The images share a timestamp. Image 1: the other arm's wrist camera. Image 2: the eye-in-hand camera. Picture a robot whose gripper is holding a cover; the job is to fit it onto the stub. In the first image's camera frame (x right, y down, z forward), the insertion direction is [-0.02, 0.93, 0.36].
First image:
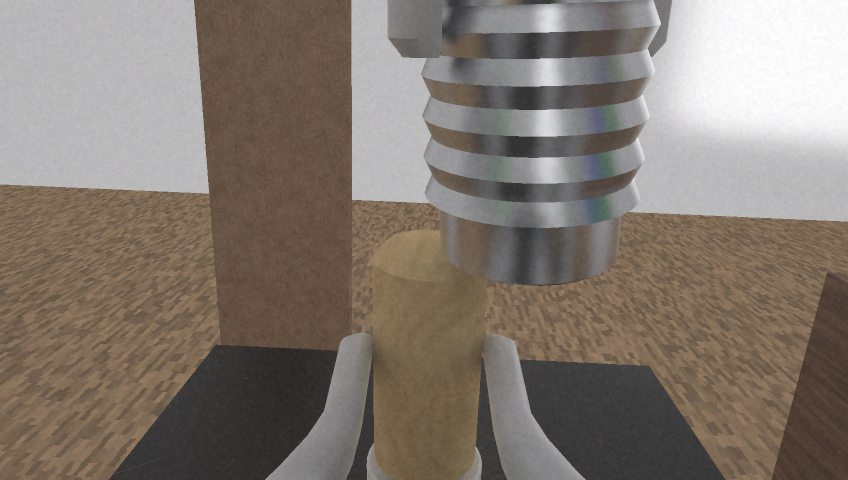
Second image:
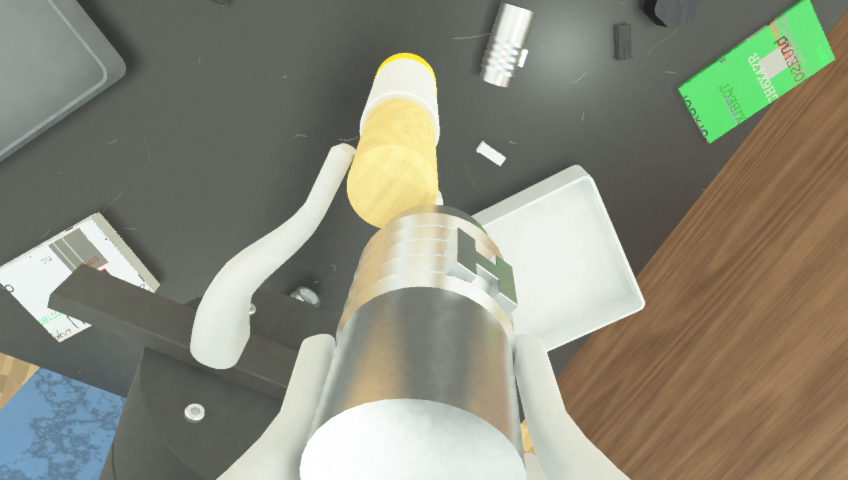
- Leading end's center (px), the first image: (526, 247)
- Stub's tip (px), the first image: (430, 245)
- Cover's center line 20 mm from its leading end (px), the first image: (532, 108)
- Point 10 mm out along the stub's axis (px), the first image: (432, 185)
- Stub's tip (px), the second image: (392, 192)
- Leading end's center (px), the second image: (433, 259)
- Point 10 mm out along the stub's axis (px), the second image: (389, 213)
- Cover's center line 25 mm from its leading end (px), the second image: (427, 330)
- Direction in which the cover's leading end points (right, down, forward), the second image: [0.06, -0.46, 0.89]
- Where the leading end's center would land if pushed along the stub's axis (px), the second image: (433, 251)
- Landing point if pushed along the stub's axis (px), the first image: (524, 267)

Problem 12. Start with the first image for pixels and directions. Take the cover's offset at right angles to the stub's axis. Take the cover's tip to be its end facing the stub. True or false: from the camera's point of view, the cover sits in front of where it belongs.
True

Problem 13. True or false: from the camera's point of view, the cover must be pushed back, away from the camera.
True

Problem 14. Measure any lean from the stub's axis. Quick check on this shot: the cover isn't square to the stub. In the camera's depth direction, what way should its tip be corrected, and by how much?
Toward the camera, 2°

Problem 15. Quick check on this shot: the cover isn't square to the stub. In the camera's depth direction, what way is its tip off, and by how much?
Away from the camera, 2°
